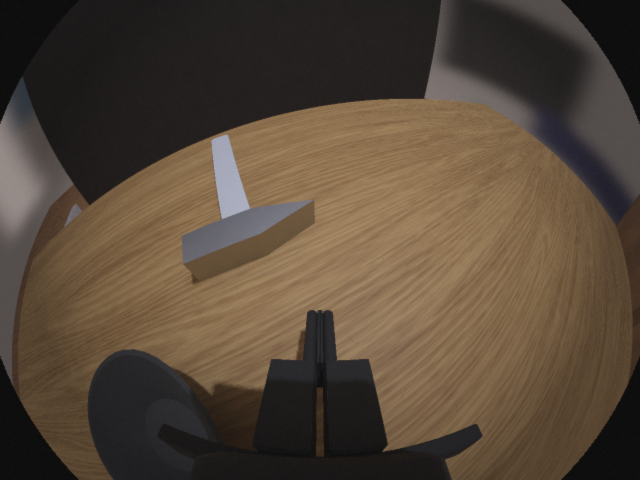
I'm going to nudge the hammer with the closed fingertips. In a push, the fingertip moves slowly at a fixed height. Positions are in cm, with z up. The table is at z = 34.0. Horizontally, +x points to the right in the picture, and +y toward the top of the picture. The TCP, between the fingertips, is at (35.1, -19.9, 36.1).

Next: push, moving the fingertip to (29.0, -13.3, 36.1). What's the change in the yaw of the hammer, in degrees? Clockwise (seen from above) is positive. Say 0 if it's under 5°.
0

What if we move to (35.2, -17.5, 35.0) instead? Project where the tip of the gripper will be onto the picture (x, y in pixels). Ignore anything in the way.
(323, 290)

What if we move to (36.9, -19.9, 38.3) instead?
(362, 311)
